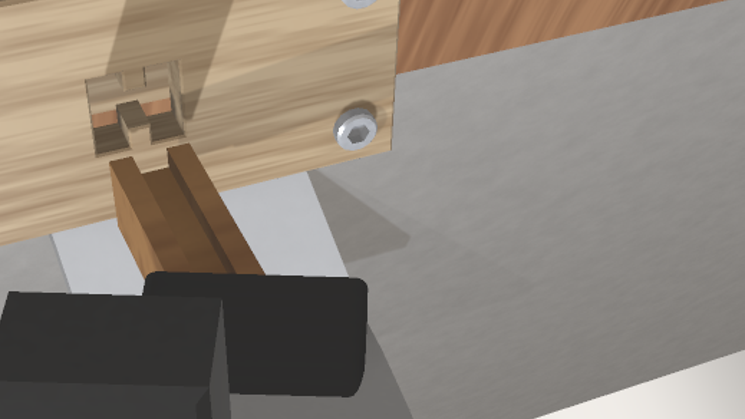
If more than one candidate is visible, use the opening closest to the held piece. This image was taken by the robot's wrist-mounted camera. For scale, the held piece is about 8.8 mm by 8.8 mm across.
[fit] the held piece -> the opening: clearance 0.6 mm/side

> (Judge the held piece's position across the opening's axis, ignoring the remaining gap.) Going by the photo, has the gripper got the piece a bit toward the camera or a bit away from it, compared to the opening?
A bit away from the camera, 4.3 mm.
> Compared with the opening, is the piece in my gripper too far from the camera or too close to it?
It's too far from the camera.
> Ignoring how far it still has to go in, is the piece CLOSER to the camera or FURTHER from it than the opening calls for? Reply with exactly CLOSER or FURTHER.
FURTHER
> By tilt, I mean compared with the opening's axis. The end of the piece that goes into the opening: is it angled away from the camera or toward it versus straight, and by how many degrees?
Away from the camera, 2°
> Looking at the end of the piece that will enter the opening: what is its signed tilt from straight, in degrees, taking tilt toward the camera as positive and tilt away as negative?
-2°
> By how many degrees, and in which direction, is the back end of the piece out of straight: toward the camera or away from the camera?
2°, toward the camera
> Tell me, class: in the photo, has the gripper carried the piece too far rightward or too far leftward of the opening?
It has carried it too far leftward.
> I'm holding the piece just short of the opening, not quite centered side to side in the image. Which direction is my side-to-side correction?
Rightward.
